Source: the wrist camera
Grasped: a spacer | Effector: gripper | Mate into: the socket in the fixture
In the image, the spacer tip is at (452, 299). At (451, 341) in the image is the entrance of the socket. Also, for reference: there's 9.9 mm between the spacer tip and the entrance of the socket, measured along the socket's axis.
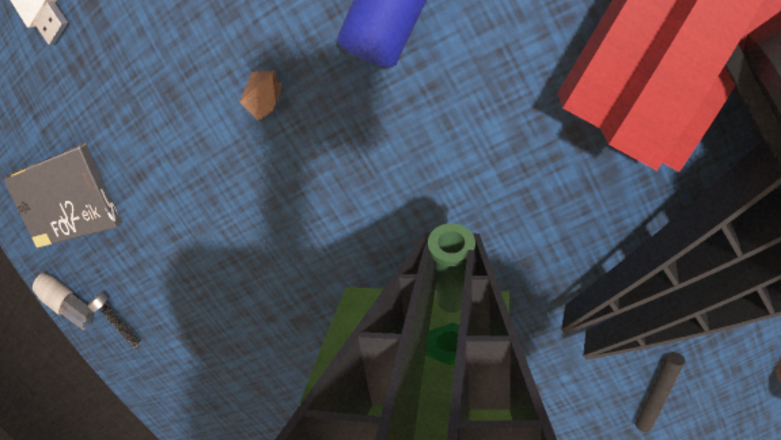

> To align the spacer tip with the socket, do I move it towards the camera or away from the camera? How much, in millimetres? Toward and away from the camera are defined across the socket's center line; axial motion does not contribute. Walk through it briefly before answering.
Leading end at (452, 299), socket at (451, 341)
Gap along the axis ≈ 9.9 mm
Pushed straight in, it lands at (453, 325)
Its miss has a component of 15.7 px away from the camera
Scale that way ≈ 2.17 px/mm
Offset = 15.7 / 2.17 = 7.2 mm
Final answer: 7.2 mm towards
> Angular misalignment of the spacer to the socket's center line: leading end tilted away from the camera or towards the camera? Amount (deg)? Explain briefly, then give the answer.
If it were straight, the spacer would be seen about 53° from end-on
It's seen about 29° from end-on
Its back end leans 53 - 29 = 24° towards the camera, so its leading end points away from the camera
Final answer: 24° away
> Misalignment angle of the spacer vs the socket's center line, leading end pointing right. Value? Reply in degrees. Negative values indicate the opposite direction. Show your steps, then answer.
Leading end at (452, 299)
20 mm back along its center line: (451, 262)
If it were straight, that would be at (448, 240)
The difference has a component of 1.5 px right
At about 3.79 px/mm, that's 1.5 / 3.79 = 0.4 mm
Its back end leans asin(0.4 / 20) = 1° that way, so its leading end points left
Final answer: -1
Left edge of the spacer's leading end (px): (437, 299)
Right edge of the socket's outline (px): (467, 340)
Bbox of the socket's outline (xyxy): [435, 331, 467, 351]
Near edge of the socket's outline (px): (452, 351)
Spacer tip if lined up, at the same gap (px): (449, 314)
